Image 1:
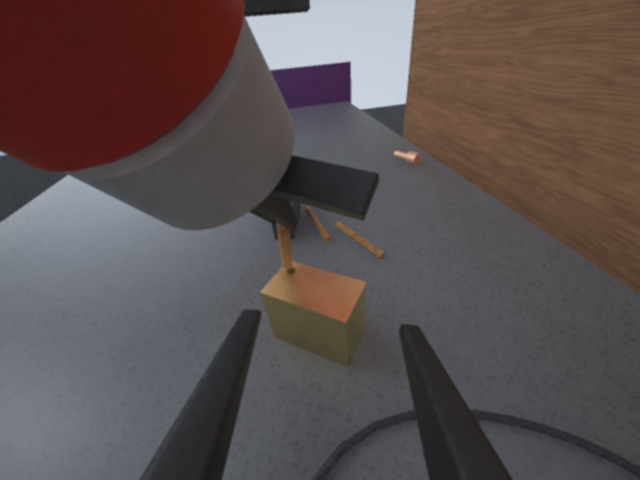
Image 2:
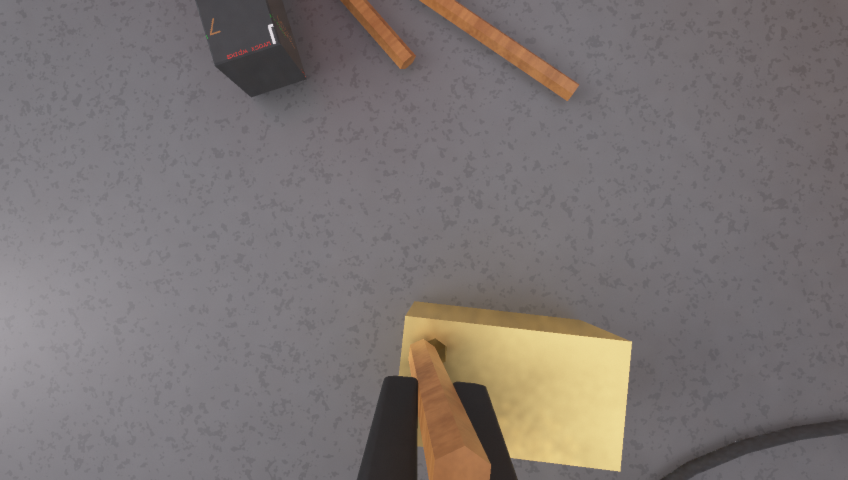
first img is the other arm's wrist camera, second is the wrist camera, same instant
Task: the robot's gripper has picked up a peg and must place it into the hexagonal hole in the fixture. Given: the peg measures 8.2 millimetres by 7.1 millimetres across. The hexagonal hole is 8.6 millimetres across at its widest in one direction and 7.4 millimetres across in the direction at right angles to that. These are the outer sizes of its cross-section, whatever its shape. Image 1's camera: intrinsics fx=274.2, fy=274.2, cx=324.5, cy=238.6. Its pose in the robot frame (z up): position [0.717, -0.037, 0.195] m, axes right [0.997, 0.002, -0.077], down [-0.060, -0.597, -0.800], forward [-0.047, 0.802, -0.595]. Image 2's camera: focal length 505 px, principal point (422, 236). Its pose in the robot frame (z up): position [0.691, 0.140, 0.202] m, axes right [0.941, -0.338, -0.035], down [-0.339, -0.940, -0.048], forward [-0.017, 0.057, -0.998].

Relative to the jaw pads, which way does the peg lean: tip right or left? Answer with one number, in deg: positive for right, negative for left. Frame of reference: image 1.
0
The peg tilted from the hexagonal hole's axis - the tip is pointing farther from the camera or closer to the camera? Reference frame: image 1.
Farther
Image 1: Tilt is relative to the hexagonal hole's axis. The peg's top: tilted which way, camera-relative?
Toward the camera.
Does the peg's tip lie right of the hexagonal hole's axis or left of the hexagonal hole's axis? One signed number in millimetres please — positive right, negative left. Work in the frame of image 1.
-2.4
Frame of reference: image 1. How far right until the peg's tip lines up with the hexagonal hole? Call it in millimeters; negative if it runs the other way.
2.4
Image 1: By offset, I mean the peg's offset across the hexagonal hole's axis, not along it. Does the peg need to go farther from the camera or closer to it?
Closer to the camera, by 2.4 mm.
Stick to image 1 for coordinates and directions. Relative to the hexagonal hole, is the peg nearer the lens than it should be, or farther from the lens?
Farther
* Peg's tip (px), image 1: (287, 265)
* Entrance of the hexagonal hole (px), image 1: (291, 270)
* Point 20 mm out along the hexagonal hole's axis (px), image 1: (287, 250)
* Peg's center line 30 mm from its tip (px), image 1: (283, 234)
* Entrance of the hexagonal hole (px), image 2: (433, 352)
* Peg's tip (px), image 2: (421, 353)
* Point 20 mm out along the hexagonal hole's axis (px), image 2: (432, 367)
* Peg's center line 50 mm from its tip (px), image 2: (438, 406)
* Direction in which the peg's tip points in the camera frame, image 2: [-0.06, 0.04, 1.00]
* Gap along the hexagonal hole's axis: 3.9 mm
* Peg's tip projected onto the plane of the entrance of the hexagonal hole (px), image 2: (422, 350)
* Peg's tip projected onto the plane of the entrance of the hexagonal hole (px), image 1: (287, 269)
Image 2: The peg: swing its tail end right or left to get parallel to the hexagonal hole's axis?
Left
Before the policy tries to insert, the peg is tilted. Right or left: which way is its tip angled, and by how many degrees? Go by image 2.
Left, 6 degrees
